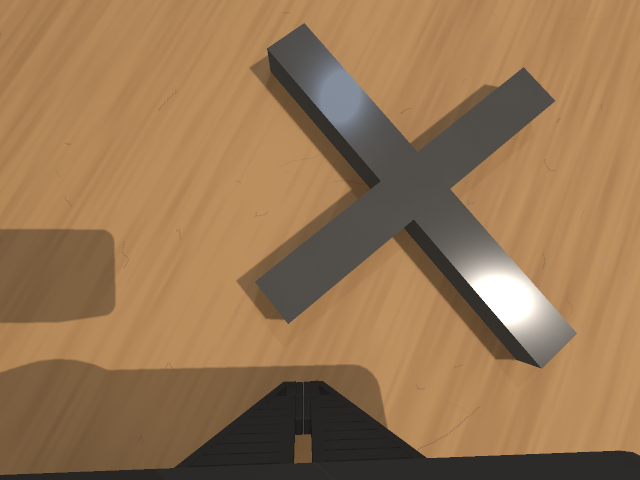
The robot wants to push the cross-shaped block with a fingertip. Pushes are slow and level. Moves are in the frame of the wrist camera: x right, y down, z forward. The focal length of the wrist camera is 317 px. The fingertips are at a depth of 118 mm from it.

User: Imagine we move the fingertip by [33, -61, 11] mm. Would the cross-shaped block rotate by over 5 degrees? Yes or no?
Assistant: Yes
